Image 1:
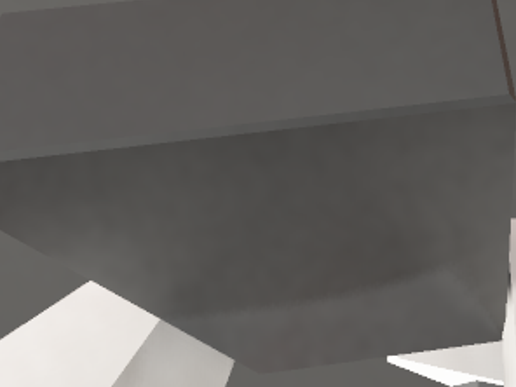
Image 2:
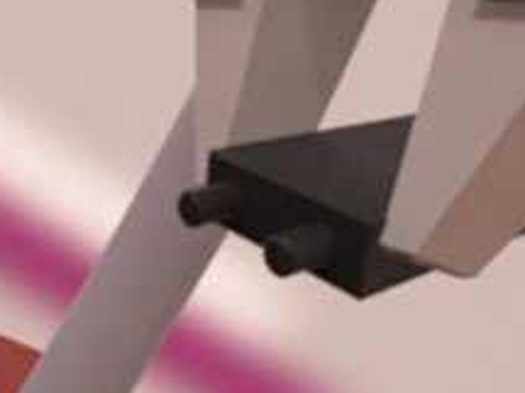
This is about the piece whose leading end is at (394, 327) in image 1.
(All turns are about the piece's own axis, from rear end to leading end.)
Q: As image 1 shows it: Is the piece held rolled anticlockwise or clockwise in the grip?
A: anticlockwise
